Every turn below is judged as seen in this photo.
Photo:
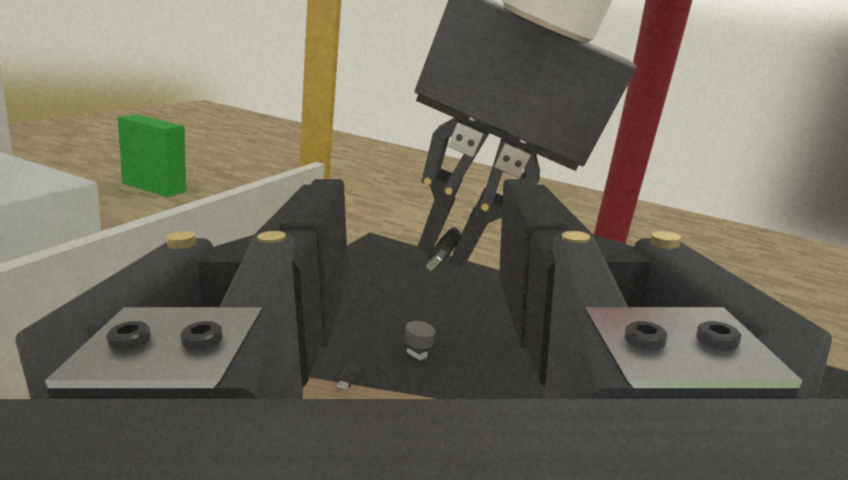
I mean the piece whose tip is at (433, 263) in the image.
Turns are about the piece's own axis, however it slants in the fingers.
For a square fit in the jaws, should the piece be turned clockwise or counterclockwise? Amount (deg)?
Counterclockwise, 18 degrees
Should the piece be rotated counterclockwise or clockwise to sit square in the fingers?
Counterclockwise
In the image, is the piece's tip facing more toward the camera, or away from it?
Toward
